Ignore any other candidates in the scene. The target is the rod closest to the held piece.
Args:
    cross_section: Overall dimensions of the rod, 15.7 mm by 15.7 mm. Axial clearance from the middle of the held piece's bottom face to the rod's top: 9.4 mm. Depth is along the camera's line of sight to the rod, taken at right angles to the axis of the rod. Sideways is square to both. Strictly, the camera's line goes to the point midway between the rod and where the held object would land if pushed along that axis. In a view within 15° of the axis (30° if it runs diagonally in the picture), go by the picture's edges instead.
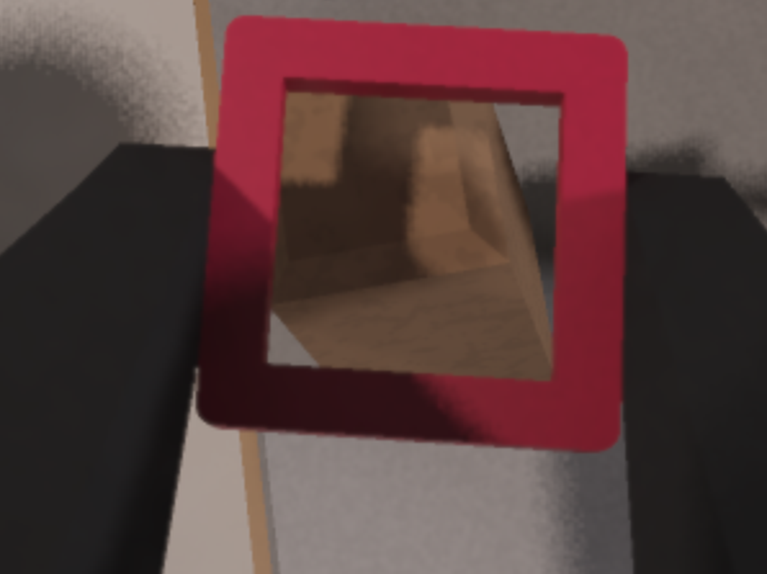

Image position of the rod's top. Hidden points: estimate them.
(366, 158)
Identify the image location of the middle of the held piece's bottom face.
(415, 235)
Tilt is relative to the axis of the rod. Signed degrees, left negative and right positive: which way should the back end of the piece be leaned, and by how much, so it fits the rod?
-4.1°
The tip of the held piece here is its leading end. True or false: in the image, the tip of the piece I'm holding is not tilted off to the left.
False
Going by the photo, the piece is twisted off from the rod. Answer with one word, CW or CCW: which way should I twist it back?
CCW
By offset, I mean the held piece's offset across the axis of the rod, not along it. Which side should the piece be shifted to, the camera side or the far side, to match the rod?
The far side, 9.3 mm.
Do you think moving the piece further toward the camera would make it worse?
Yes
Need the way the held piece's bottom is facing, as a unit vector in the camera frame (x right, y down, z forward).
[0.04, 0.29, 0.95]
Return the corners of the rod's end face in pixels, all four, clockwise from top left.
(267, 91), (441, 57), (469, 228), (288, 261)
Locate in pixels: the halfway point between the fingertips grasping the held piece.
(417, 191)
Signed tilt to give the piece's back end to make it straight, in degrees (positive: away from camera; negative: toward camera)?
+11.4°
